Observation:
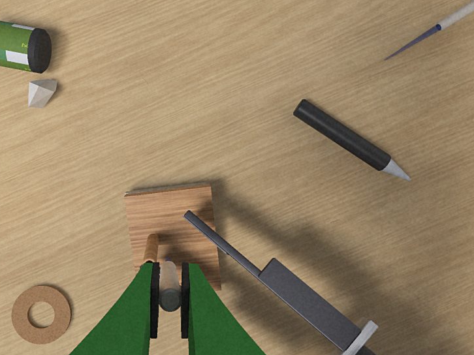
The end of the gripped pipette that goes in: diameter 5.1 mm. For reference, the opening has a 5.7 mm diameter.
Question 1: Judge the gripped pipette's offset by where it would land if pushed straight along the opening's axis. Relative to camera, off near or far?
Near
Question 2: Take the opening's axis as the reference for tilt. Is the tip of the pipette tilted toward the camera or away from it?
away
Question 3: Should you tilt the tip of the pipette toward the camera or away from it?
toward
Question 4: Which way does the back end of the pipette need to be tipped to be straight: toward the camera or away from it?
The back end needs to be tipped away from the camera.
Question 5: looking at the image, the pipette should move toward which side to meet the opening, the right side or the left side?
the left side
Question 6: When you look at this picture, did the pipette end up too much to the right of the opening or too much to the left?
right
